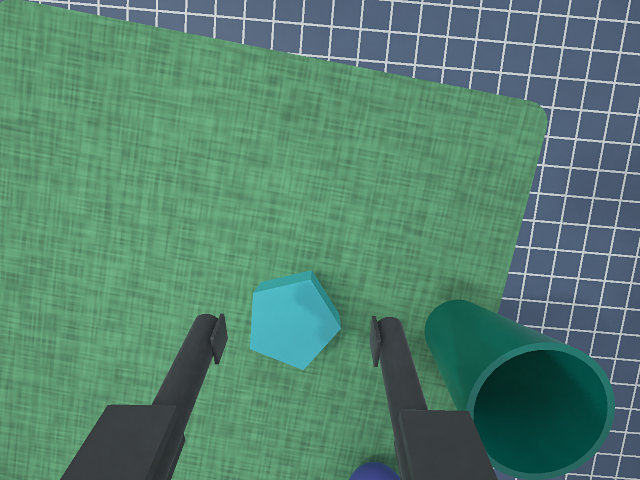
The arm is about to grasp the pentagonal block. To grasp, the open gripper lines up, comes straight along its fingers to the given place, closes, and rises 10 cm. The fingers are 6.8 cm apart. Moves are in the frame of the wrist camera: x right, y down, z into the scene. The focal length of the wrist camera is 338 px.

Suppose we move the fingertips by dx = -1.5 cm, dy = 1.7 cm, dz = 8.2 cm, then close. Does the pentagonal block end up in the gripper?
No

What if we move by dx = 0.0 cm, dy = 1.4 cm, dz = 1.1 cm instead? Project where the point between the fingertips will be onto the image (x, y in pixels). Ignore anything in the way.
[299, 349]

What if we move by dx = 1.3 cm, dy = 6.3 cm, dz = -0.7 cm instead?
[327, 469]
